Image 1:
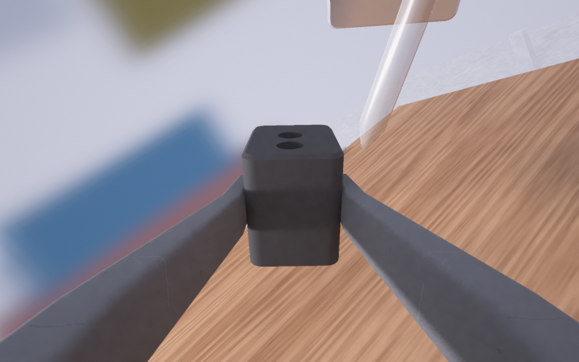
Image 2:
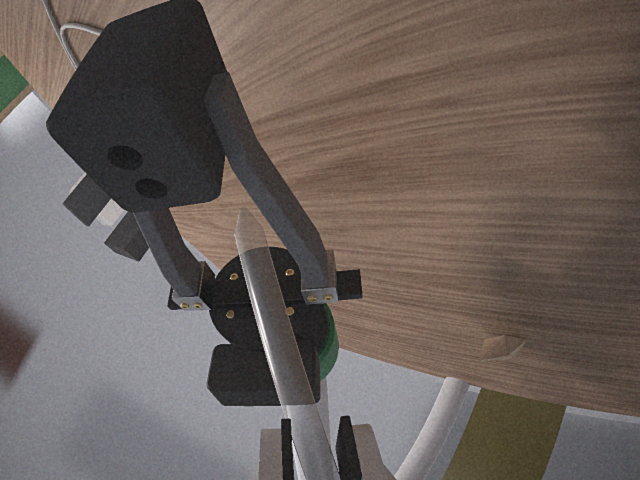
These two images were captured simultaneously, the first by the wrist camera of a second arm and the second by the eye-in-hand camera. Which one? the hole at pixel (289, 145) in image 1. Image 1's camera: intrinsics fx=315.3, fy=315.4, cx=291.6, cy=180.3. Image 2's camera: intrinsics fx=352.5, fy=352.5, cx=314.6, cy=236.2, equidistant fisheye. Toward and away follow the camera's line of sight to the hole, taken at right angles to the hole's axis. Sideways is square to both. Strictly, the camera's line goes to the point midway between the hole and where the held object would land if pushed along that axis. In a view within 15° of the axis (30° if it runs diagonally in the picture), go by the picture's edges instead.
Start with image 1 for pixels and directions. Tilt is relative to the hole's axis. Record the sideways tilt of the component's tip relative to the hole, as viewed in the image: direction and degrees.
Left, 15°

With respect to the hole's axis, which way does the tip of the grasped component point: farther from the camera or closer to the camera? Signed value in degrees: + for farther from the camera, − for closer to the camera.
5

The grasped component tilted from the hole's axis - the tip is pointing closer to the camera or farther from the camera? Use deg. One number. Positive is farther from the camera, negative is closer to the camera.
5

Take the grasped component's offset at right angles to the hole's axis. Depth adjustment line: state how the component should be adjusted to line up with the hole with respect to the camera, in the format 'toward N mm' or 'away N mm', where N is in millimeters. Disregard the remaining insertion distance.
away 9.9 mm

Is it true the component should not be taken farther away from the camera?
No
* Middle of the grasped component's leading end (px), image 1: (364, 147)
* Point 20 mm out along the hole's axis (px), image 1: (288, 88)
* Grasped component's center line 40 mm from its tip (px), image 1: (415, 11)
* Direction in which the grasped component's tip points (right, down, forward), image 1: [-0.23, 0.85, 0.48]
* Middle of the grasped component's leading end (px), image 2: (243, 209)
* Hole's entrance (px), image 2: (151, 189)
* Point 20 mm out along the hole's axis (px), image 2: (138, 253)
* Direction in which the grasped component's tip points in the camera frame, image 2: [-0.30, -0.88, 0.36]
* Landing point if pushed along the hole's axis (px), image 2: (243, 201)
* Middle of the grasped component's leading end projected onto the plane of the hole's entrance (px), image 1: (363, 154)
